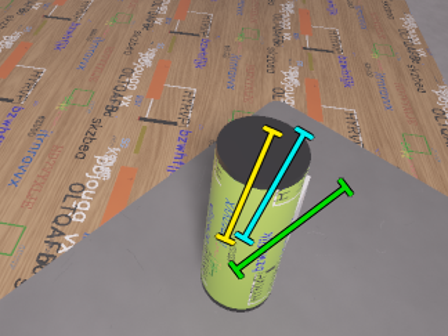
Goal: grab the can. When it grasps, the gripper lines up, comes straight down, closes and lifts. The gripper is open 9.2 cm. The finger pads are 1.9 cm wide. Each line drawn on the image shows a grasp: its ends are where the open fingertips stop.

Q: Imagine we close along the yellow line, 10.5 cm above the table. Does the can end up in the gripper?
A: Yes
